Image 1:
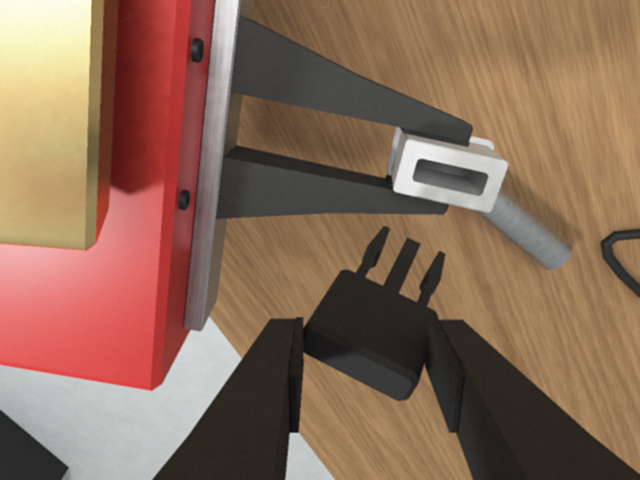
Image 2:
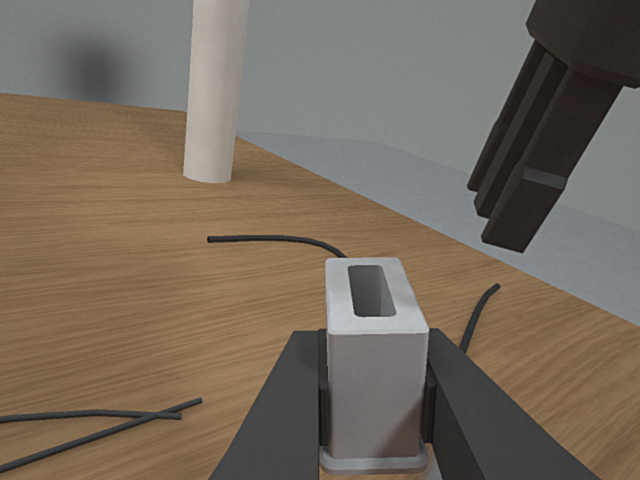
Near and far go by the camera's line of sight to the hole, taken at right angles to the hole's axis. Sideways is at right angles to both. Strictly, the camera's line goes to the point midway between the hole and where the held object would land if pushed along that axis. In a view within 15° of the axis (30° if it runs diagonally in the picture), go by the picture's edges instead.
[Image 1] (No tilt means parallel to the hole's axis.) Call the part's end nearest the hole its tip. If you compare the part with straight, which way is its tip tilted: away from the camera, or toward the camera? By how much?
Toward the camera, 4 degrees
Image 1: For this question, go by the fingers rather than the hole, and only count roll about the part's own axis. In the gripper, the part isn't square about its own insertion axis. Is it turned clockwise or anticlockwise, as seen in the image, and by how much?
clockwise, 15°
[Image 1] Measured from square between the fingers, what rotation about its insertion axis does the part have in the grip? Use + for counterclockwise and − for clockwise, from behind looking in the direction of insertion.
-15°
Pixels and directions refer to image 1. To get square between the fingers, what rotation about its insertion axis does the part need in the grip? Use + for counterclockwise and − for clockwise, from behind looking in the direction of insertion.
15°
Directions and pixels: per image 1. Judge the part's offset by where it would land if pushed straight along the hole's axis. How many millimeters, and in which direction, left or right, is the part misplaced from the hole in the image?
14.4 mm, left
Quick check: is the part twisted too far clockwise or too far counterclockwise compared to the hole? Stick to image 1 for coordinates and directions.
clockwise
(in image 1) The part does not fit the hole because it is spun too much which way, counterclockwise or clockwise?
clockwise
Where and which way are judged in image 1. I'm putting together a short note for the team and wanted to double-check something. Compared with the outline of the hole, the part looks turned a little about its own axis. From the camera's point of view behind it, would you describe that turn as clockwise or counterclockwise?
Clockwise
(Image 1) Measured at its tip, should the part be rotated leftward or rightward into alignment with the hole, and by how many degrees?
Leftward, 20°
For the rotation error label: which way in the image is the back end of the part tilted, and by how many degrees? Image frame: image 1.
Left, 20°
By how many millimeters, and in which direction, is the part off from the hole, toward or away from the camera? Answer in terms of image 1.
9.1 mm away from the camera
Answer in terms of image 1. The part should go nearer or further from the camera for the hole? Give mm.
Nearer, 9.1 mm.
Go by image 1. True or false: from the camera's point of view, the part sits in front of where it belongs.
False
